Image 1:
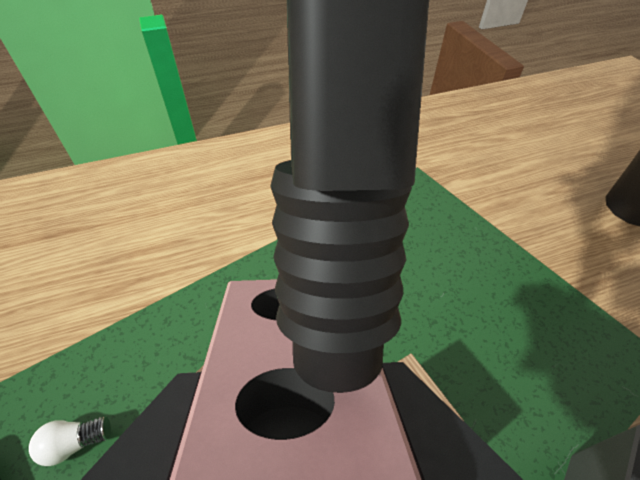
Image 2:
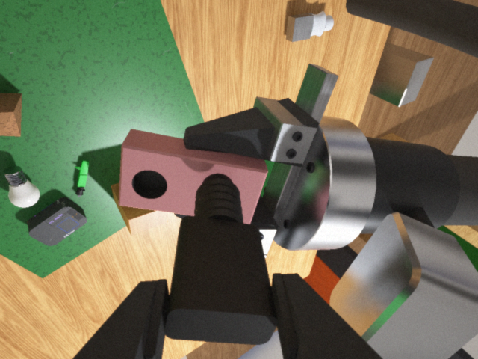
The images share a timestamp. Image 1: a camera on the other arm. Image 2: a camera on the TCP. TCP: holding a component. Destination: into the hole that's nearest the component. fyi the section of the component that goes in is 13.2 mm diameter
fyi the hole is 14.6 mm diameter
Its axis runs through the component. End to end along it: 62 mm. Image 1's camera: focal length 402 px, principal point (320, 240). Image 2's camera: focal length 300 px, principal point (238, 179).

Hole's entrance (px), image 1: (285, 399)
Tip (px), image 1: (337, 363)
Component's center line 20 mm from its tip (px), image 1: (339, 236)
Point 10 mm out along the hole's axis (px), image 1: (283, 342)
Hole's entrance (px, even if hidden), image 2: (217, 195)
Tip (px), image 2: (217, 186)
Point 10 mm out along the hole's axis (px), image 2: (217, 209)
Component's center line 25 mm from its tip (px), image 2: (218, 225)
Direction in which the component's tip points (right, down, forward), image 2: [-0.08, -0.53, 0.85]
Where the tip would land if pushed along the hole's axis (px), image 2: (217, 180)
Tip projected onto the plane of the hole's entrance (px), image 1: (337, 389)
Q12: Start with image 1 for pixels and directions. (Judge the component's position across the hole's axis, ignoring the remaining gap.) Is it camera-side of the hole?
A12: No.
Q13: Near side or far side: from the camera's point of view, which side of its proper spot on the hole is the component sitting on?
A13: Far side
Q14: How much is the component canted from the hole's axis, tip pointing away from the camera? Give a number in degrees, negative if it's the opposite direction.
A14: 0
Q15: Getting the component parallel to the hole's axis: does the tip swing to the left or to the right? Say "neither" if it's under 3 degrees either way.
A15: neither
